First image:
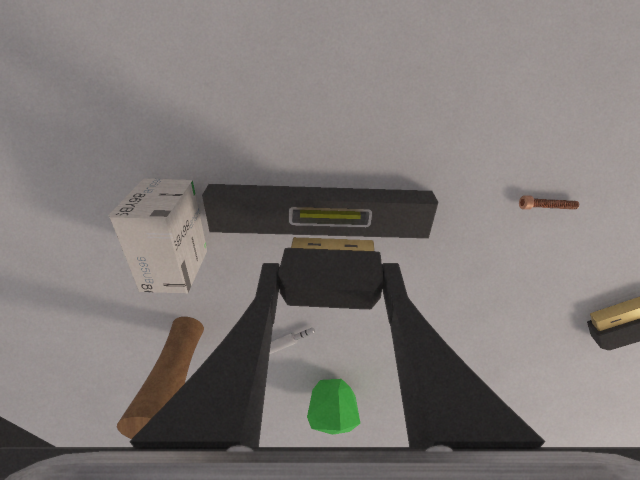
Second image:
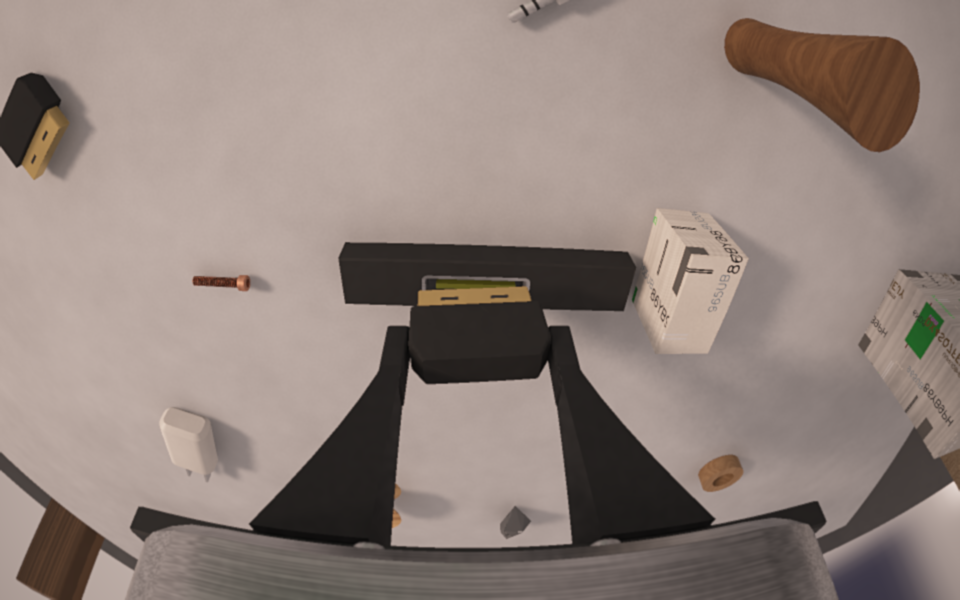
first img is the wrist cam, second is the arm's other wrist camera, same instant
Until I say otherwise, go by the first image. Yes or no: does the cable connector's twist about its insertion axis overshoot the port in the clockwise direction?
No

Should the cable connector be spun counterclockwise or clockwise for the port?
Clockwise

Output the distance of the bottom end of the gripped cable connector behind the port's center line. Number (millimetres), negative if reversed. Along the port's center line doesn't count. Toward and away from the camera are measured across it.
5.6

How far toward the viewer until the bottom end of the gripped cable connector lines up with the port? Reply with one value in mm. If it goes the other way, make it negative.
5.6

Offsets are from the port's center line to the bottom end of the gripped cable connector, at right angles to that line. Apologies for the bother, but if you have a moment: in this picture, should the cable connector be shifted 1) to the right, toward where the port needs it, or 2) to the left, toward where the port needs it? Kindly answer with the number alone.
2

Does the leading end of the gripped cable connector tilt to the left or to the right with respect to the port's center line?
right

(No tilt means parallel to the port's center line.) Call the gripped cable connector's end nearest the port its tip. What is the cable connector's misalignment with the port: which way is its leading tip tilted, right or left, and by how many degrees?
Right, 4 degrees
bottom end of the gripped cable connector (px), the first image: (333, 244)
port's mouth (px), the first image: (330, 217)
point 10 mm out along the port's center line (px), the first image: (330, 230)
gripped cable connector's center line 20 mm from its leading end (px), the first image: (330, 277)
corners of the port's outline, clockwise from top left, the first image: (291, 209), (369, 211), (367, 225), (291, 222)
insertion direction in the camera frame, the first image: [0.00, -0.59, 0.81]
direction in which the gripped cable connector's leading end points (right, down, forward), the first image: [0.07, -0.59, 0.81]
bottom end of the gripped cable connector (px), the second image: (473, 296)
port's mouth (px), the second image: (475, 288)
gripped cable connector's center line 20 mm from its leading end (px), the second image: (478, 341)
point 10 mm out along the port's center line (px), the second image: (476, 307)
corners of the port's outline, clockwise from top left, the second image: (425, 278), (527, 281), (524, 298), (425, 295)
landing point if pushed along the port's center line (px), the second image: (472, 274)
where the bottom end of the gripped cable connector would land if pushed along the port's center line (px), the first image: (332, 228)

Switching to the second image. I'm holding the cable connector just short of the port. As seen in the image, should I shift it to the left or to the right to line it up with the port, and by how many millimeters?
To the right, 0.8 mm

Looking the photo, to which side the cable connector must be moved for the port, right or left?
Right
